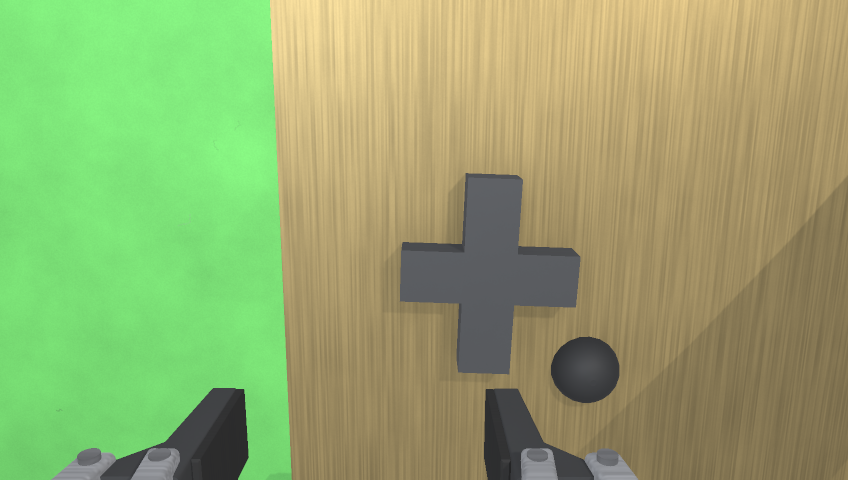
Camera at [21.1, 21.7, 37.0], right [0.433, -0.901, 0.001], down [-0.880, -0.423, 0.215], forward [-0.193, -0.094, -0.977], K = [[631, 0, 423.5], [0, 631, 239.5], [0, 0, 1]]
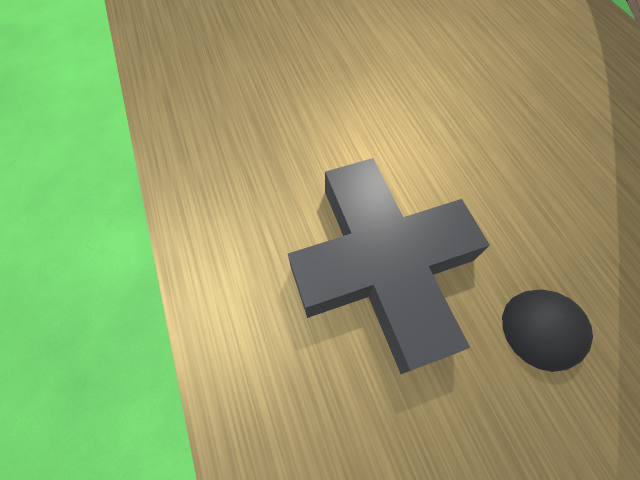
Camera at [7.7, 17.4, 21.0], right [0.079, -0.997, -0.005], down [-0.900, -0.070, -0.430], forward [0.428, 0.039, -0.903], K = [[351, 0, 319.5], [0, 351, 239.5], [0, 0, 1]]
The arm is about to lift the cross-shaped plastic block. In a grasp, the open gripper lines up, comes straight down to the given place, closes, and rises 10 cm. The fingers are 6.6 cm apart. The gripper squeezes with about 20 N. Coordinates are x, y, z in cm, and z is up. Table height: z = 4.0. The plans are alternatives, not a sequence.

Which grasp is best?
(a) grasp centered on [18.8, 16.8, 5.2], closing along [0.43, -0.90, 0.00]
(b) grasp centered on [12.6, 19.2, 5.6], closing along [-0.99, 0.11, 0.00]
(a)

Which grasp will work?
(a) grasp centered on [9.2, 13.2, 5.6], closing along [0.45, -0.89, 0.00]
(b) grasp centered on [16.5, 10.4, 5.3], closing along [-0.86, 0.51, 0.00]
(a)

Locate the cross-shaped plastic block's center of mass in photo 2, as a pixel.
[385, 257]

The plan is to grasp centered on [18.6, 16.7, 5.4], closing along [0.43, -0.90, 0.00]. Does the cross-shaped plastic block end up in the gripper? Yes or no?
Yes

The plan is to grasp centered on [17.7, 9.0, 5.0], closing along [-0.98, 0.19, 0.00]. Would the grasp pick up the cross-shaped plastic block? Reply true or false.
false

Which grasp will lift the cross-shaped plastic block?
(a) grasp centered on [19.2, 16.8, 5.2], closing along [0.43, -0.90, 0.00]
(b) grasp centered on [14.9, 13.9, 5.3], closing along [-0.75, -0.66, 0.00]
(a)
